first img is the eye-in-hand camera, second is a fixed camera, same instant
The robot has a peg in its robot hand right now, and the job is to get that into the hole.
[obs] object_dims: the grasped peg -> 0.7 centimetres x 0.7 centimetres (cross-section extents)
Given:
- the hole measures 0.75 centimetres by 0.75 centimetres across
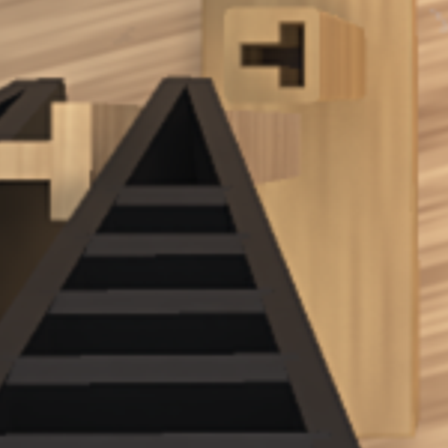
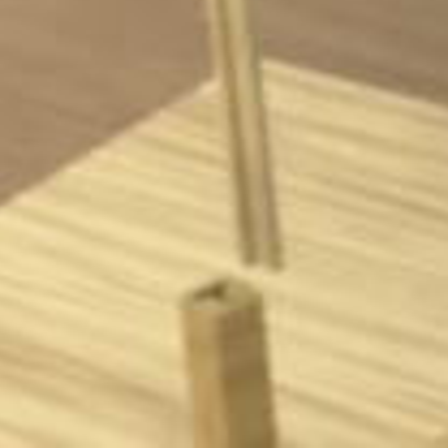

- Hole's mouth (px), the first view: [272, 55]
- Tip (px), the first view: [269, 145]
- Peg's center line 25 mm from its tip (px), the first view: [222, 148]
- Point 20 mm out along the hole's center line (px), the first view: [240, 50]
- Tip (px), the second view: [266, 264]
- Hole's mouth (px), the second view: [220, 294]
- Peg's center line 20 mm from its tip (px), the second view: [254, 160]
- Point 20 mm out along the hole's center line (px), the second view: [208, 188]
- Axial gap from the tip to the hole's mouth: 1.9 mm
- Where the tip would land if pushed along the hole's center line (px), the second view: [267, 274]
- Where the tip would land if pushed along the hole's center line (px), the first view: [272, 144]
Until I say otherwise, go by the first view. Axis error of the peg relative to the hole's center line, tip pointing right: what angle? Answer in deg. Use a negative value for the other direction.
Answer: 1
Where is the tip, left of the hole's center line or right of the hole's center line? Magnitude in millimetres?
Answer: Right, 0.1 mm
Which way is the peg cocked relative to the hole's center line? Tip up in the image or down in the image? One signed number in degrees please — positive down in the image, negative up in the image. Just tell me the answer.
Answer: 1
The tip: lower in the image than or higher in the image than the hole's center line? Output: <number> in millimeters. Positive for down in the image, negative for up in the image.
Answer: 10.2
